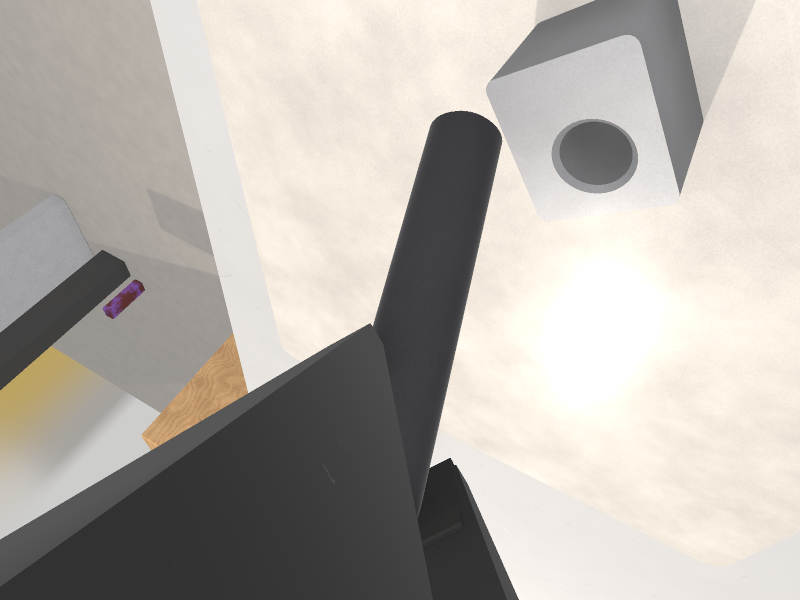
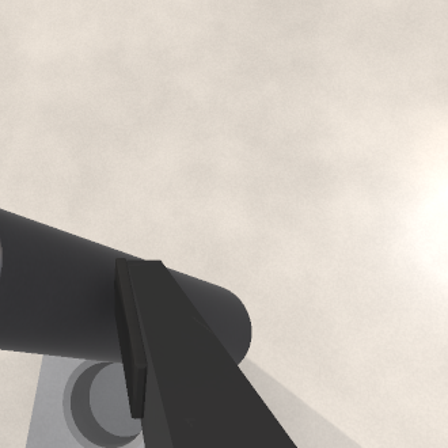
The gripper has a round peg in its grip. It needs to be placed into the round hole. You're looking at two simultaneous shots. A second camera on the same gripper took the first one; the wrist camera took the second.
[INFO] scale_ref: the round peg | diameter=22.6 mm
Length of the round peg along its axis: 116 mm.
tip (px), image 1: [466, 132]
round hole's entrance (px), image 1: [593, 157]
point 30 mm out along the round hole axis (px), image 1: [564, 213]
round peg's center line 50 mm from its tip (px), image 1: [429, 276]
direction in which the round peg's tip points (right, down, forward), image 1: [0.25, -0.90, 0.36]
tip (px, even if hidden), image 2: [213, 328]
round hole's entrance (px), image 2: [107, 404]
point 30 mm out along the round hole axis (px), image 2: [93, 410]
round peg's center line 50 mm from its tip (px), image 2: [129, 309]
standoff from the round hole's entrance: 0.0193 m
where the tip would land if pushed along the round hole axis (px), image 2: [213, 331]
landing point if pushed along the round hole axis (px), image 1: [490, 102]
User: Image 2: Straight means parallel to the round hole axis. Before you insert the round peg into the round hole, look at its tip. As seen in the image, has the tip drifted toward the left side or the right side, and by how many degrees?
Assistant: The right side, 21 degrees
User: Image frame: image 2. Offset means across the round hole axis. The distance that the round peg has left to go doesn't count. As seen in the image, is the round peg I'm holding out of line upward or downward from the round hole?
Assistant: upward
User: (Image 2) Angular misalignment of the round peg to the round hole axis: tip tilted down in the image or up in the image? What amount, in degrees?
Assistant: down, 3°
